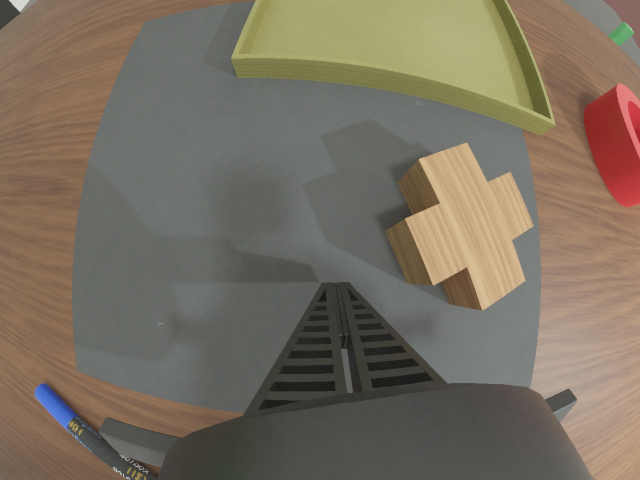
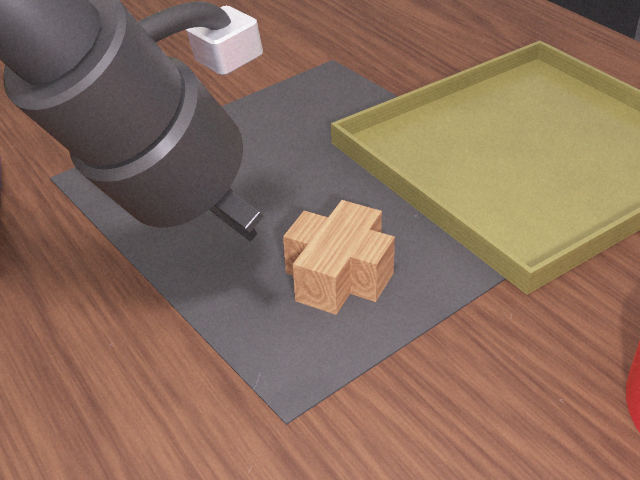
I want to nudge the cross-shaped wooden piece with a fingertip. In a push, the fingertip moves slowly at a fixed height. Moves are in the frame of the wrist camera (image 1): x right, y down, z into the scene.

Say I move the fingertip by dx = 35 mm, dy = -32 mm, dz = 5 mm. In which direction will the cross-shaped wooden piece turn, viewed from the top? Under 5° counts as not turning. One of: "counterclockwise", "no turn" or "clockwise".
clockwise
